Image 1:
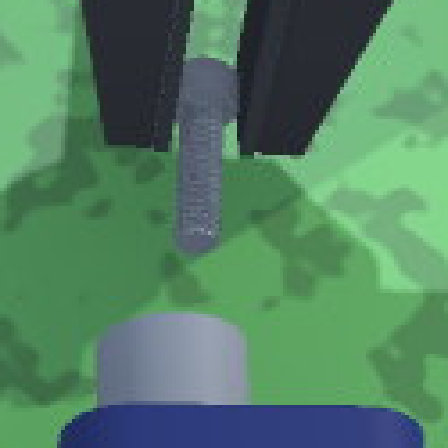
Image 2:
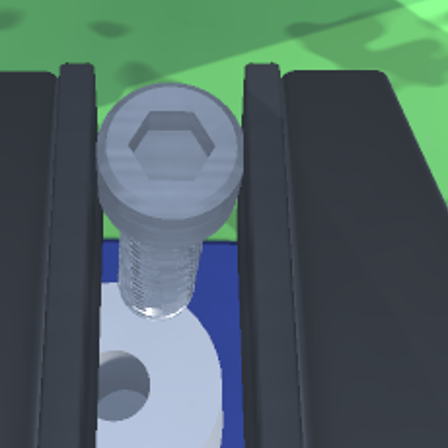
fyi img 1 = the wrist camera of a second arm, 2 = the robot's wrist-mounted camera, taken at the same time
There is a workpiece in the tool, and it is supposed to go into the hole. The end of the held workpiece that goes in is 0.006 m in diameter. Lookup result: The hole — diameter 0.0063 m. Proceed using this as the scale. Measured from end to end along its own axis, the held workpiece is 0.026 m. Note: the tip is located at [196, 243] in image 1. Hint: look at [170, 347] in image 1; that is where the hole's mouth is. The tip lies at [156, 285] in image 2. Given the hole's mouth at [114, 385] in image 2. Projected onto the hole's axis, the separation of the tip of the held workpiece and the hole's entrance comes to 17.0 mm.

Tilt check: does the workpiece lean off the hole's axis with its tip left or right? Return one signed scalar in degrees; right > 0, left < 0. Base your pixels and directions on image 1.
-4
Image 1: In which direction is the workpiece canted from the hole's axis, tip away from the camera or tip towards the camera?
towards
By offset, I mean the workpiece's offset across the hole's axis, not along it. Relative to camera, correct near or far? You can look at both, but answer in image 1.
Near
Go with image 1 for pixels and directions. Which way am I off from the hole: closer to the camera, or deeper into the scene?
Deeper into the scene.
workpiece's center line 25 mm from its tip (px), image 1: [203, 84]
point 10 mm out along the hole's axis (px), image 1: [168, 276]
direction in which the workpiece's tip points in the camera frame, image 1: [-0.09, 0.90, -0.42]
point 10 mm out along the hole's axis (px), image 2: [105, 355]
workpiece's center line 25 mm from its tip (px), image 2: [170, 154]
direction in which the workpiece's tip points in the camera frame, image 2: [-0.04, 0.41, 0.91]
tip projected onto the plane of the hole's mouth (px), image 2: [164, 343]
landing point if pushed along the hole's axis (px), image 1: [201, 362]
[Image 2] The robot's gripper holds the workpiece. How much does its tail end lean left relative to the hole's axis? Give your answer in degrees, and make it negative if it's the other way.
-5
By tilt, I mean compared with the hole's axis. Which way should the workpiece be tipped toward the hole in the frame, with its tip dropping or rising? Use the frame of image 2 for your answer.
rising
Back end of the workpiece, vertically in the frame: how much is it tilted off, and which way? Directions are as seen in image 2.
2°, up
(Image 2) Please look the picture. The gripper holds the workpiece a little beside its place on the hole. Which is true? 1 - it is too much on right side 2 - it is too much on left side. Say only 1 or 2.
1
